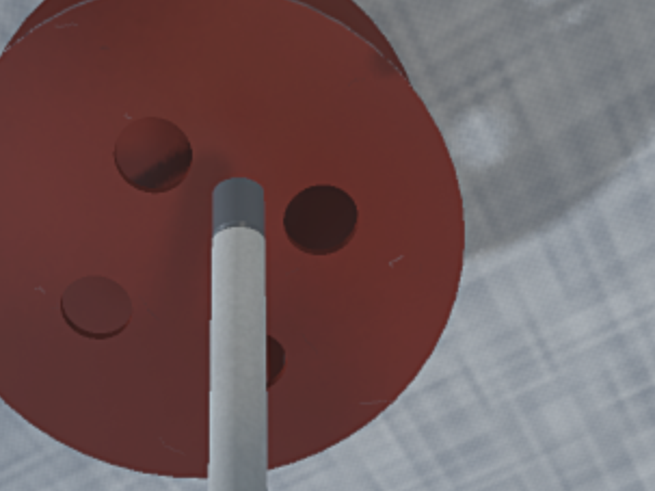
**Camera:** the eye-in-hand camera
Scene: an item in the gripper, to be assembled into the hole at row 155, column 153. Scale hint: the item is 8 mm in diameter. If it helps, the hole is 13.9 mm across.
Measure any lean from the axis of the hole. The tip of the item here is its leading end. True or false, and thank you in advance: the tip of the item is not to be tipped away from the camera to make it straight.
False

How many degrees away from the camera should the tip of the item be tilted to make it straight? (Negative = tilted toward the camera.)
32°
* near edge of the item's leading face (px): (241, 177)

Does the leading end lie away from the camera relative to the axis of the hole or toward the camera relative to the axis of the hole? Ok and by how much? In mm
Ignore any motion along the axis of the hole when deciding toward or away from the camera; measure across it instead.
toward, 4 mm

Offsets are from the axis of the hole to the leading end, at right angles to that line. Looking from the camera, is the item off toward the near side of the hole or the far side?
Near side
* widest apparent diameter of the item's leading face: 38 px
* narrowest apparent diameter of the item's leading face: 23 px
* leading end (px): (238, 188)
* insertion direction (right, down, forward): [-0.01, -0.54, 0.84]
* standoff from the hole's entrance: 22 mm
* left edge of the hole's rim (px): (113, 152)
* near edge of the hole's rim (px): (155, 117)
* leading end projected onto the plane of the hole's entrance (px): (237, 142)
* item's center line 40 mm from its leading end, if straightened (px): (241, 308)

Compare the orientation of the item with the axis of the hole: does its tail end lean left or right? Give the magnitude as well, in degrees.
right, 3°

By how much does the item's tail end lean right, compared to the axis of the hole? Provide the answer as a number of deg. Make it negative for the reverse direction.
+3
